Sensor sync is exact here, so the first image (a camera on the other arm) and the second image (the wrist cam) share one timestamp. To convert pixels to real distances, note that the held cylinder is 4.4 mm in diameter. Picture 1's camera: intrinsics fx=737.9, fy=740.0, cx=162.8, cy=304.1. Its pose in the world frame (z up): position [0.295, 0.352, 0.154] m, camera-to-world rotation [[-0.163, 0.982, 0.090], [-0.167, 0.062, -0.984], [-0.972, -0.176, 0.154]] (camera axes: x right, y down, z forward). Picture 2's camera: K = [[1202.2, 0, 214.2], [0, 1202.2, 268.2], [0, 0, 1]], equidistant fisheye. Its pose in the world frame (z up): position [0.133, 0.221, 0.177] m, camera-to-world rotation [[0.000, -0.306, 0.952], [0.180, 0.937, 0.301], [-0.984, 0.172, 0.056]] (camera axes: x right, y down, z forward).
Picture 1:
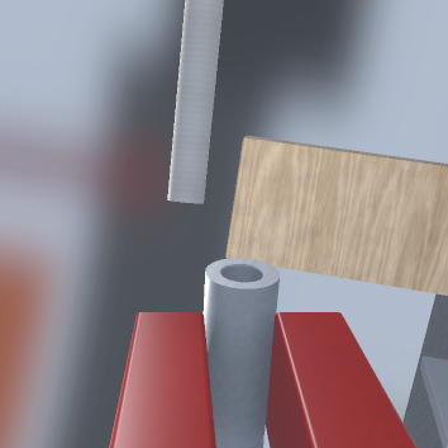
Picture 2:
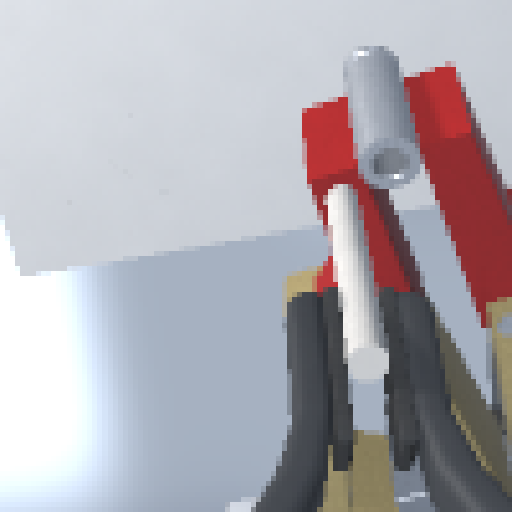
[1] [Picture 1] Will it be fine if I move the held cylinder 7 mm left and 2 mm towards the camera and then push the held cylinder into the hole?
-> Not yet. That move goes the wrong way. Swing the held cylinder's tail end 3° left and 16° towards the camera, pivoting on its tip. Shift the held cylinder 7 mm right and 2 mm towards the camera. Then push it straight in.
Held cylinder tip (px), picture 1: (185, 201)
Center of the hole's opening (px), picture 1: (242, 272)
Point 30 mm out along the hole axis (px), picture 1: (261, 7)
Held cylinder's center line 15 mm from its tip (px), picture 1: (197, 71)
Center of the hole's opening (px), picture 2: (390, 163)
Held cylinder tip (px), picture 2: (341, 199)
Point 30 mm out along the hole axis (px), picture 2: (417, 308)
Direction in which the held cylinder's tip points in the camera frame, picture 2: [0.03, -0.42, 0.91]
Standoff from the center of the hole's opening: 8 mm
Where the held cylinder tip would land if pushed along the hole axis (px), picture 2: (337, 164)
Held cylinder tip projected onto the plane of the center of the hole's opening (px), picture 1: (183, 263)
